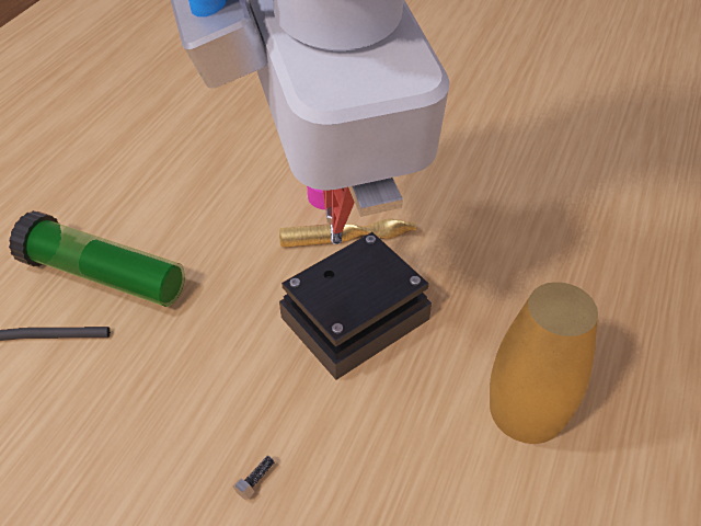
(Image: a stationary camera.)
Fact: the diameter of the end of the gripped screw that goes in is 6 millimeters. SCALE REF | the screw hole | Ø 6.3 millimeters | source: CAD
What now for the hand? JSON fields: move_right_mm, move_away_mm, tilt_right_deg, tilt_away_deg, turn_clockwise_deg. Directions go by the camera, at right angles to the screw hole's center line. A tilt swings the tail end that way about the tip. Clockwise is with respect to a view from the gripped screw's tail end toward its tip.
{"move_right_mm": -4.8, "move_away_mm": -1.0, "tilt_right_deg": 0, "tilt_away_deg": 2, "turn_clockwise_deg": 0}
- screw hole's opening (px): (329, 274)
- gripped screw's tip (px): (336, 240)
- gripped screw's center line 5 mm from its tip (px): (336, 234)
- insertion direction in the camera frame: [0.01, 0.67, 0.75]
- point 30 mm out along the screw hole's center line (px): (327, 237)
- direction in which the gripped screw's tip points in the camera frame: [0.02, 0.63, 0.77]
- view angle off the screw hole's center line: 41°
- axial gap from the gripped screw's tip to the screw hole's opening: 26.7 mm
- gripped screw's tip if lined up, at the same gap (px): (327, 242)
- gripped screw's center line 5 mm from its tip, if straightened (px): (336, 234)
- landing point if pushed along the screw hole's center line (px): (337, 272)
